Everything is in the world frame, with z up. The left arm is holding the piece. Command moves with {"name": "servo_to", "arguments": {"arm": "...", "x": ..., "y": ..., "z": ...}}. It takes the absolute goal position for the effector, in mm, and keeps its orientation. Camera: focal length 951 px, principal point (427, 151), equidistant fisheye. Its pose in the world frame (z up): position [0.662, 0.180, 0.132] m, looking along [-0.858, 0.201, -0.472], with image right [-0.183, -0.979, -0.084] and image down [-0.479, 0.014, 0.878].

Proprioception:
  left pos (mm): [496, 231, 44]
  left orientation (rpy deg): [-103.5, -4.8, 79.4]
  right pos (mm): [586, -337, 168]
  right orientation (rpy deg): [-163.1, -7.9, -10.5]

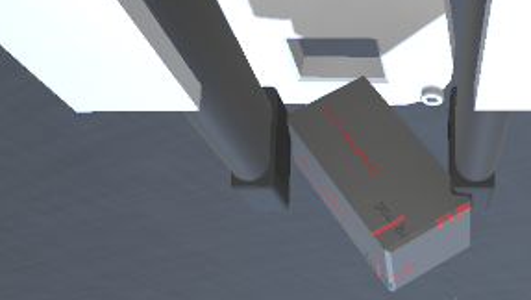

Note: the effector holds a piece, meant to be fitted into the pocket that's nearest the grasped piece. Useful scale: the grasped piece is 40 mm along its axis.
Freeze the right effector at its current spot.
{"name": "servo_to", "arguments": {"arm": "right", "x": 586, "y": -337, "z": 168}}
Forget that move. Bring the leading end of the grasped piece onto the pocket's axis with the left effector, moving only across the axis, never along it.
{"name": "servo_to", "arguments": {"arm": "left", "x": 496, "y": 231, "z": 44}}
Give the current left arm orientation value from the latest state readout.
[-103.5, -4.8, 79.4]
